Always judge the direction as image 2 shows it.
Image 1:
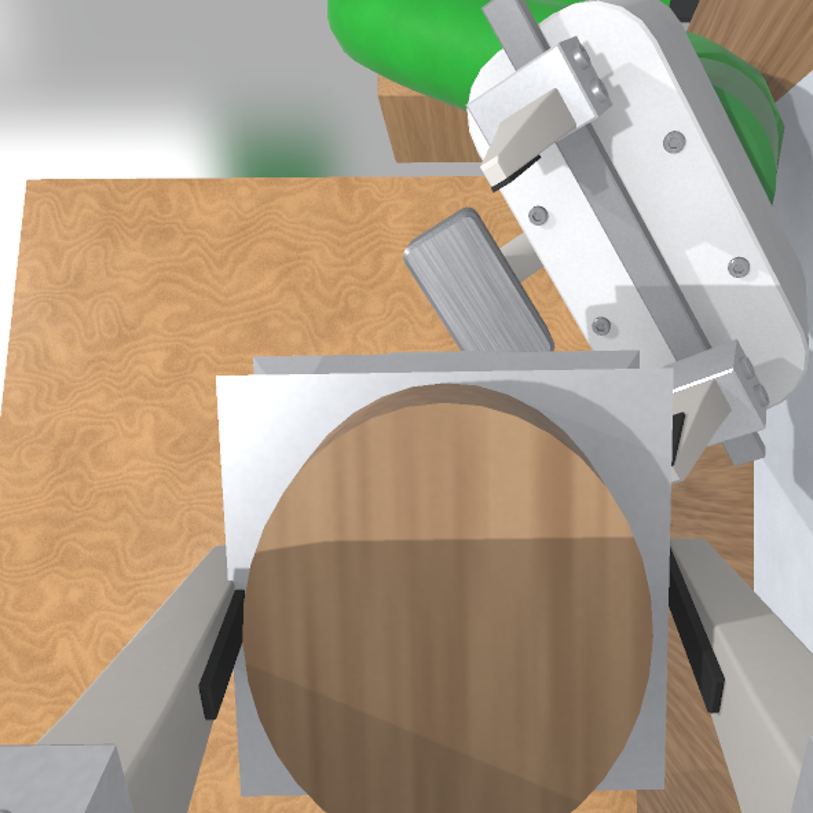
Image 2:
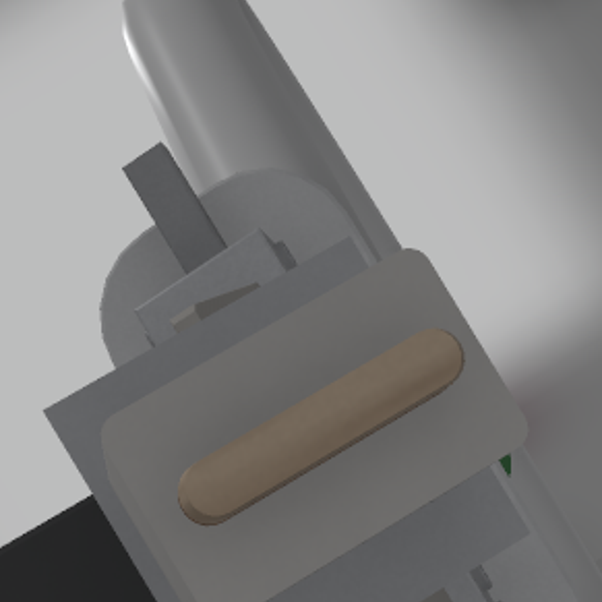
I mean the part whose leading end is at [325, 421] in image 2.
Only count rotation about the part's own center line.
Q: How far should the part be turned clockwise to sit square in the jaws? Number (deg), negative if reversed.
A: 0

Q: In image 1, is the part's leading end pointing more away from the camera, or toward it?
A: Away
